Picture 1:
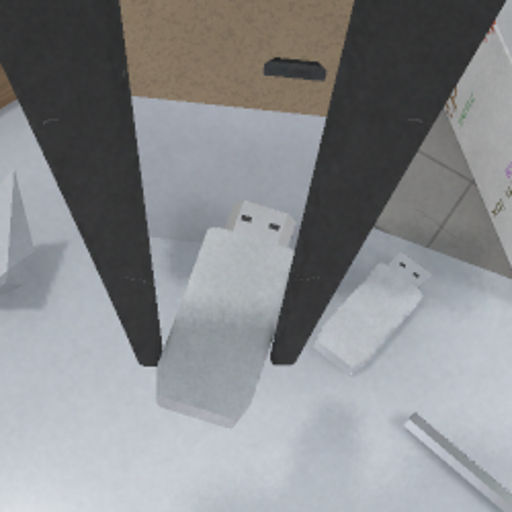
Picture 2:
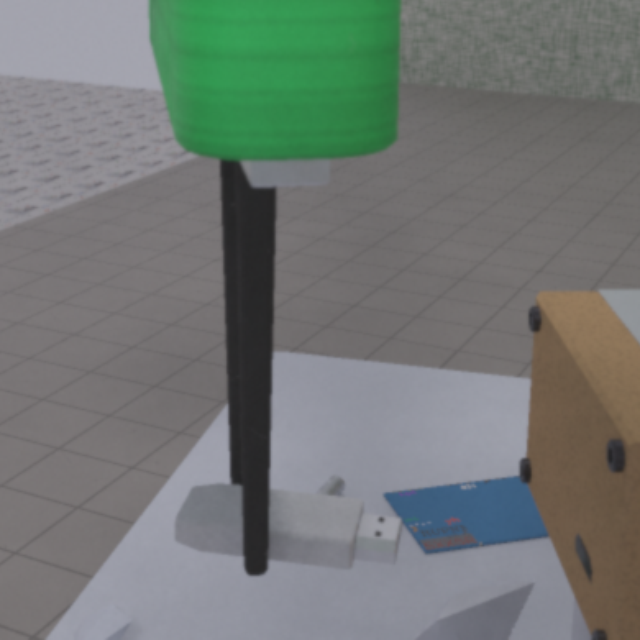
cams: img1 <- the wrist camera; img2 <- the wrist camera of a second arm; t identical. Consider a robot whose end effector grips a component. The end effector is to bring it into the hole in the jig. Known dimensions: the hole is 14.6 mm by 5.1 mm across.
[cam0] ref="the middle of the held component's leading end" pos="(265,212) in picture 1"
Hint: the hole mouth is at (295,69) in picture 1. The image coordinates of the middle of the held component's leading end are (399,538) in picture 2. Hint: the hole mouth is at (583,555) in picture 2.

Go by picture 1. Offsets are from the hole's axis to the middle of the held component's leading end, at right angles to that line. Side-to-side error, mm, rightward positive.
-3.2 mm
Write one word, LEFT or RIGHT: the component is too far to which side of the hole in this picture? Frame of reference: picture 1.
LEFT
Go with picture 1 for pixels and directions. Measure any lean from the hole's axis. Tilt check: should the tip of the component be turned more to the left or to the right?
left
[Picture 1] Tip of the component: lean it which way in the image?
Left
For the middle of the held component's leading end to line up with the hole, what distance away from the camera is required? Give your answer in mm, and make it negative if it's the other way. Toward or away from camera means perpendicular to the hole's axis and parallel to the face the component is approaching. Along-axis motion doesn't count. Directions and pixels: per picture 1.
2.2
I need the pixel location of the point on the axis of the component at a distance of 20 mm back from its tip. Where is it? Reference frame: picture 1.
(237,292)
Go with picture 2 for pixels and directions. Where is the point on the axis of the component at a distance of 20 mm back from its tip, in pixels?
(308,527)
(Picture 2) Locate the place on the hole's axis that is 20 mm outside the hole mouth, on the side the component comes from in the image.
(490,555)
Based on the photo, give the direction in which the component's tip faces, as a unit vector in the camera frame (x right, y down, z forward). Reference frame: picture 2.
[0.98, 0.07, -0.18]
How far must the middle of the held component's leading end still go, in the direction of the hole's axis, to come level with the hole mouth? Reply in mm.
39.5 mm
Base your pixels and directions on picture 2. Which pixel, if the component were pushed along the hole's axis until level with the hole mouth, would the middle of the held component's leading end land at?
(580,538)
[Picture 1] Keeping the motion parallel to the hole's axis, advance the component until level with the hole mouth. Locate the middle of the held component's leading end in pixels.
(282,59)
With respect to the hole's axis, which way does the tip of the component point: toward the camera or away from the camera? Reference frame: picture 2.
toward
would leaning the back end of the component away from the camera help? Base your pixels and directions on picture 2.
no
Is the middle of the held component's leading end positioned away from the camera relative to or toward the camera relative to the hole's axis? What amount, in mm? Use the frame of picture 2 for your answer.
1.8 mm away
